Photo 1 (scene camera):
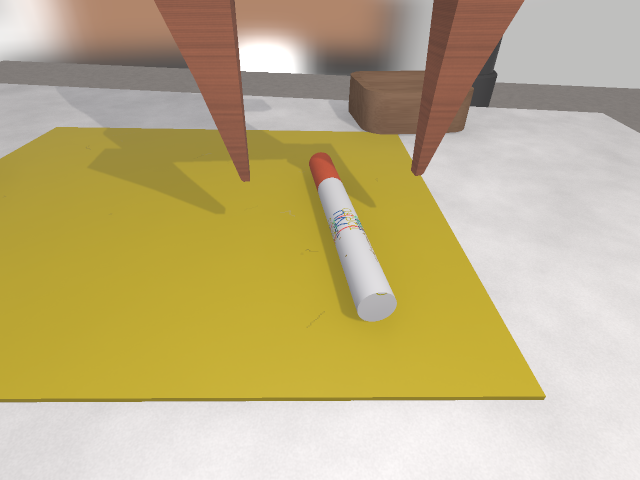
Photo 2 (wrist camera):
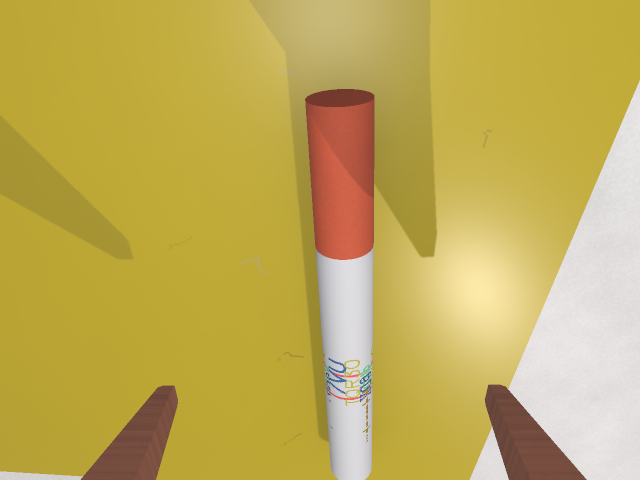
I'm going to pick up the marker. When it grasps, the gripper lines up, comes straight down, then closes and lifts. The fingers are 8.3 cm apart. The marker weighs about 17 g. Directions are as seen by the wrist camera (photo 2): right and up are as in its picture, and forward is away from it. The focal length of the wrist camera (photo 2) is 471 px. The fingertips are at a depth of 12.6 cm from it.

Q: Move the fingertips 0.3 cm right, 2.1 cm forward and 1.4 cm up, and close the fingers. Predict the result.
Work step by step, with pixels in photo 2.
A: Open fingertips: (207, 327) and (472, 326)
Their height above the table: 0.7 cm
Way in: clear.
The fingers overlap it by 0.9 cm from their tips.
Width at the pads: 1.5 cm
Once gripped, the pads press on it head-on.
Weight: about 17 g
Center of mass: (346, 325), 0.2 cm horizontally from the middle of where it's gripped
The pads can hold that.
Answer: It's held firmly, and lifts cleanly.
